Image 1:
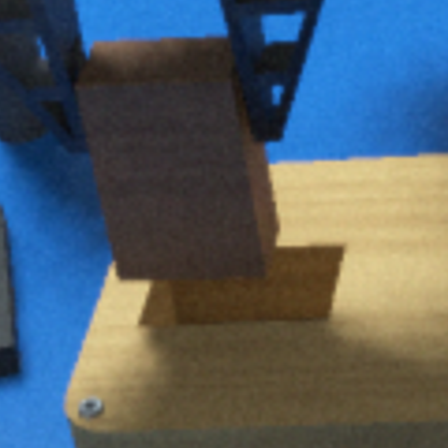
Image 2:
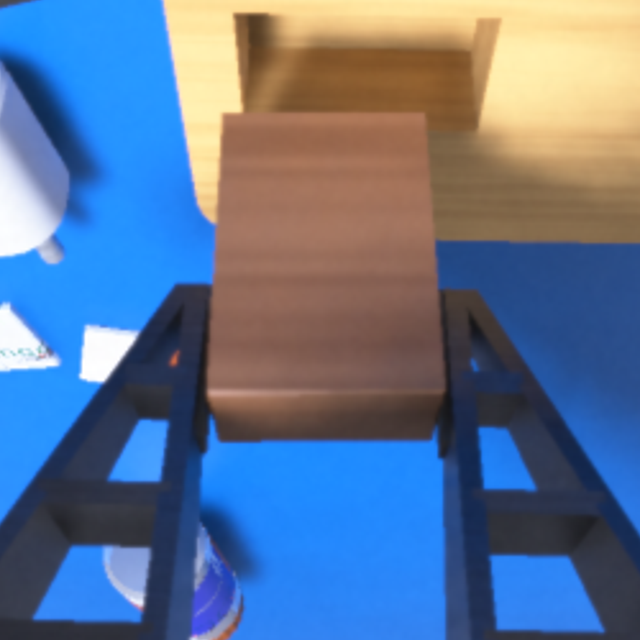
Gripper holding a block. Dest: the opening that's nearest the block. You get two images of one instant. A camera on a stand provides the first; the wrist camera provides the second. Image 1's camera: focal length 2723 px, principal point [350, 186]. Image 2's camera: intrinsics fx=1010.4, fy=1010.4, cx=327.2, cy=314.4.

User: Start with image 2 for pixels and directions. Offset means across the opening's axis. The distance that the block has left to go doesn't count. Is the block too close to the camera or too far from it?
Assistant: Too far
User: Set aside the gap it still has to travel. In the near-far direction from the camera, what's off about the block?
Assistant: It's too far from the camera.
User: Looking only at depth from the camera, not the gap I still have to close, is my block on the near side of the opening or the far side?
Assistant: It's on the far side.
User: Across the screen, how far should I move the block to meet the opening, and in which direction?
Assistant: 5 mm to the right
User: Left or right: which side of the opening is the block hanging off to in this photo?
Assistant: left
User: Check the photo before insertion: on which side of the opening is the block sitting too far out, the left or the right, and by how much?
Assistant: The left, 5 mm
